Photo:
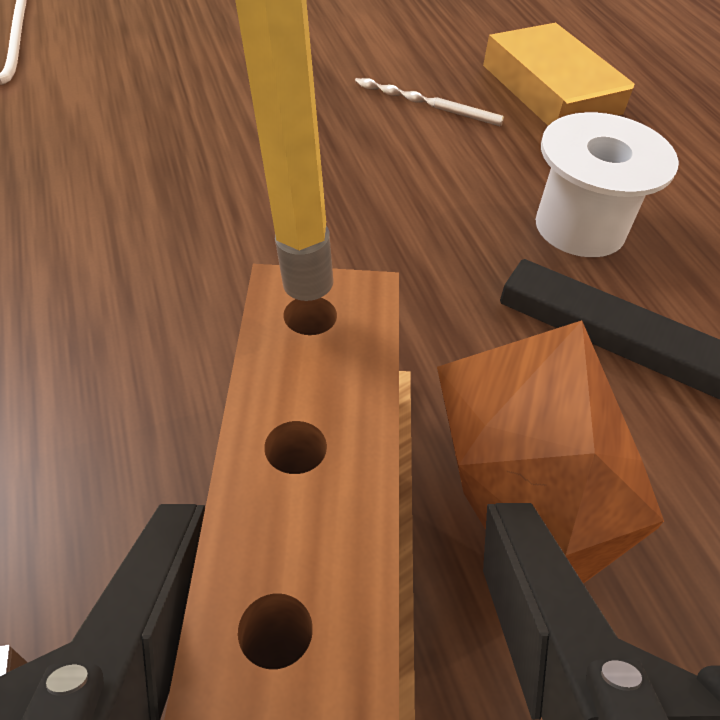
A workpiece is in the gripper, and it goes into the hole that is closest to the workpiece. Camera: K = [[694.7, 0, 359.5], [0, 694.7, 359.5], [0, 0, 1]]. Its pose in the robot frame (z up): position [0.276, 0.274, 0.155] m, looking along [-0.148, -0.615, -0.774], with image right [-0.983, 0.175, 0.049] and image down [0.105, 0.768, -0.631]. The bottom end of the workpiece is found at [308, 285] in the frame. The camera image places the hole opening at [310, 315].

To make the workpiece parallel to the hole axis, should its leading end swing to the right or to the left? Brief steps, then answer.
Leading end at [308, 285]
50 mm back along its center line: [276, 37]
If it were straight, that would be at [305, 30]
The difference has a component of 29.1 px to the left
At about 7.22 px/mm, that's 29.1 / 7.22 = 4.0 mm
Its back end leans asin(4.0 / 50) = 5° that way, so its leading end points to the right
Final answer: left

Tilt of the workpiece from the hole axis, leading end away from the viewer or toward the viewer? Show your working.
Leading end at [308, 285]
50 mm back along its center line: [276, 37]
If it were straight, that would be at [305, 30]
The difference has a component of 6.2 px toward the viewer
At about 3.45 px/mm, that's 6.2 / 3.45 = 1.8 mm
Its back end leans asin(1.8 / 50) = 2° that way, so its leading end points away from the viewer
Final answer: away

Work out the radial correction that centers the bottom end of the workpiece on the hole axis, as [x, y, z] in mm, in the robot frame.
[-0.4, -1.0, 0.0]

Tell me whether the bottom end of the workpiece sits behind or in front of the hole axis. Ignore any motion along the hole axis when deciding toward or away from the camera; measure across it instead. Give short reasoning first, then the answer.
Leading end at [308, 285], hole at [310, 315]
Gap along the axis ≈ 9.7 mm
Pushed straight in, it lands at [308, 318]
Its miss has a component of 3.7 px toward the viewer
Scale that way ≈ 3.56 px/mm
Offset = 3.7 / 3.56 = 1.0 mm
Final answer: in front

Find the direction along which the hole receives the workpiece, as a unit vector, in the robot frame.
[0.00, 0.00, -1.00]

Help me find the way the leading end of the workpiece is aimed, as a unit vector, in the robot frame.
[-0.08, -0.03, -1.00]
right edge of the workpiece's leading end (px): [328, 284]
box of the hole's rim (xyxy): [283, 295, 336, 335]
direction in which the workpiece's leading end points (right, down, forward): [0.03, 0.60, 0.80]
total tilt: 5°
